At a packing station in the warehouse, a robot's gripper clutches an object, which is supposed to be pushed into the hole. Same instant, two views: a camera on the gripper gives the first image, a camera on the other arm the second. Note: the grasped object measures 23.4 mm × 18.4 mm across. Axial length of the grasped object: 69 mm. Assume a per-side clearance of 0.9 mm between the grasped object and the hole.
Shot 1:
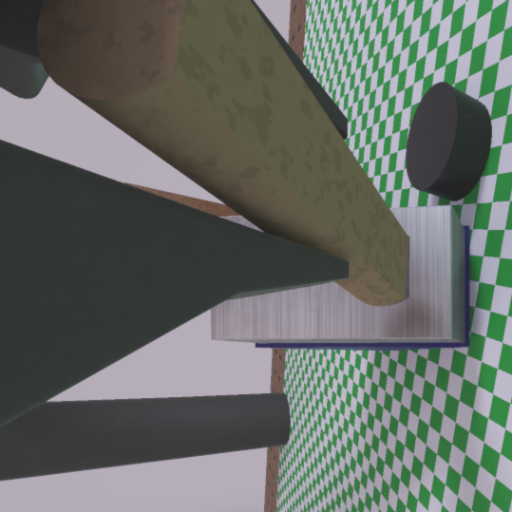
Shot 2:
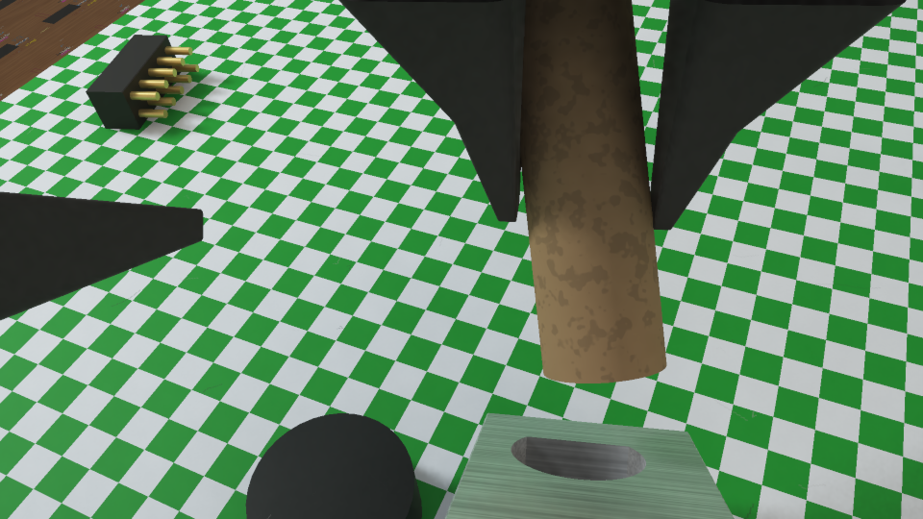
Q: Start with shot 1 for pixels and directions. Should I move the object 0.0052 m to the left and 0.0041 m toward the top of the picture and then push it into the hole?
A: No. Tilt the object's tail end 9.3 deg toward the bottom of the picture, pivoting on its tip. Then make that move, and push it straight in.
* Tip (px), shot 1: [383, 267]
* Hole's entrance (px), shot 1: [387, 267]
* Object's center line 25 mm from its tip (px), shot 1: [340, 221]
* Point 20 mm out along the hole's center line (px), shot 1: [360, 249]
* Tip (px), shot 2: [604, 368]
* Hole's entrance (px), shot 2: [577, 454]
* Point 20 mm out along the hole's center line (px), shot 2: [584, 350]
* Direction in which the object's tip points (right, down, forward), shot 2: [0.11, 0.99, 0.06]
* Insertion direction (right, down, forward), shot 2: [-0.05, 1.00, 0.08]
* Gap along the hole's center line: 0.0158 m
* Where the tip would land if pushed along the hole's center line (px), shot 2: [598, 447]
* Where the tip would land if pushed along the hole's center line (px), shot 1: [402, 279]
